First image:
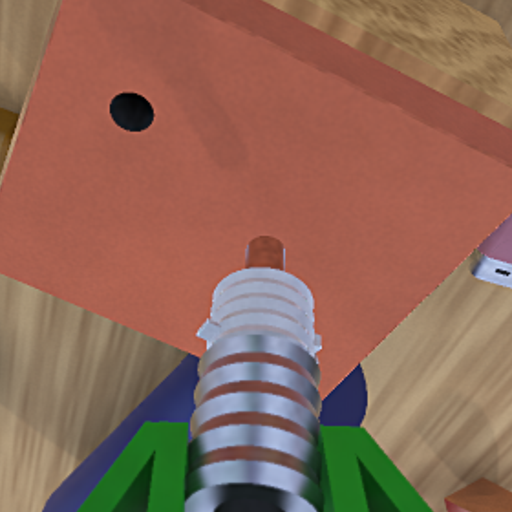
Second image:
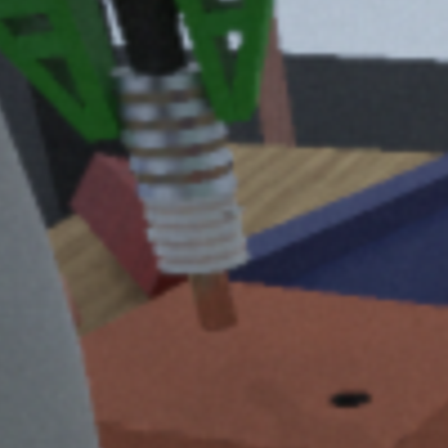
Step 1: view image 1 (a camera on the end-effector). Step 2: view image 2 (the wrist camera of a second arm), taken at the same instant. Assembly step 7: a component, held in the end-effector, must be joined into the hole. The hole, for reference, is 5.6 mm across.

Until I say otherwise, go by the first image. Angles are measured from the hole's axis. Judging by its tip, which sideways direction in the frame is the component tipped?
Left
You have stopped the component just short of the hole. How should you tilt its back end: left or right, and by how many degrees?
Left, 3°
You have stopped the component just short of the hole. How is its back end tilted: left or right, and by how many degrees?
Right, 3°
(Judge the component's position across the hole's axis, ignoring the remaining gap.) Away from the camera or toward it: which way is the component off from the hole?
away
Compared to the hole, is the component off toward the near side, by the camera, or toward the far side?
Toward the far side, 10.9 mm.
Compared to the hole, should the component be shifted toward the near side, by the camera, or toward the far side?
Toward the near side, 10.9 mm.
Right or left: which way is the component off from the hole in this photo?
It's off to the right.
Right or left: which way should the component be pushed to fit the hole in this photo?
It should be pushed to the left.
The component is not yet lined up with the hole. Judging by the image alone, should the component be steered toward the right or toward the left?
Toward the left
